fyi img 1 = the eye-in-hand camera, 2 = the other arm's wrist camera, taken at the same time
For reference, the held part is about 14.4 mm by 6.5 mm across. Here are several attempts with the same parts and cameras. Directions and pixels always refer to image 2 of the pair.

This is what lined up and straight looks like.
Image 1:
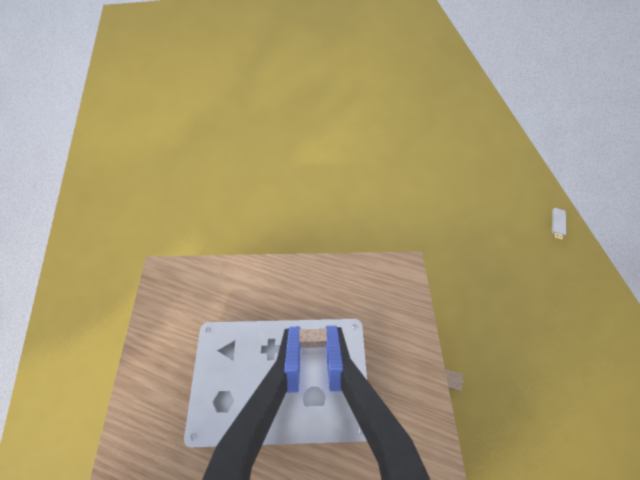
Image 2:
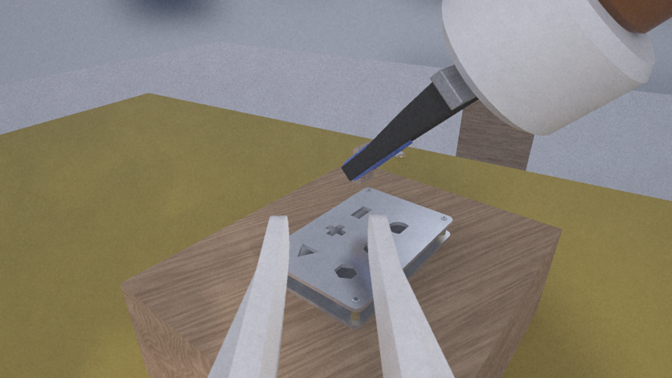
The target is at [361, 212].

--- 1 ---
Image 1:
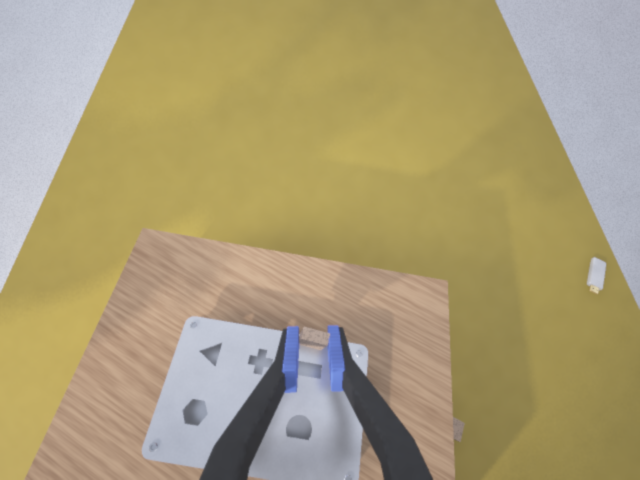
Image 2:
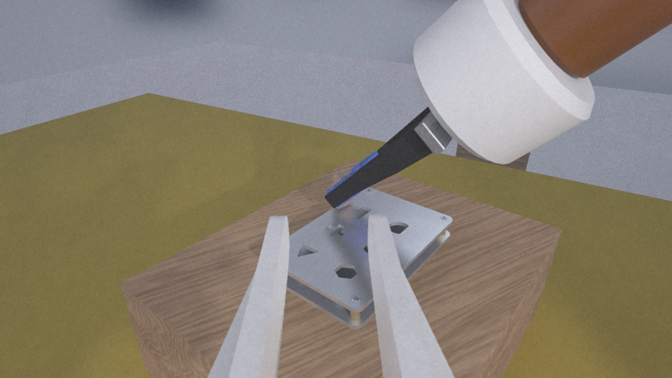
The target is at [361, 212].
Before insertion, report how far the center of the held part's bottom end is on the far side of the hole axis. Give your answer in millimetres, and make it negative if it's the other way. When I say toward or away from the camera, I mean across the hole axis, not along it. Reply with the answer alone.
+7.7
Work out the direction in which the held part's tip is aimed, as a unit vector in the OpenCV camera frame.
[-0.06, 0.90, 0.42]
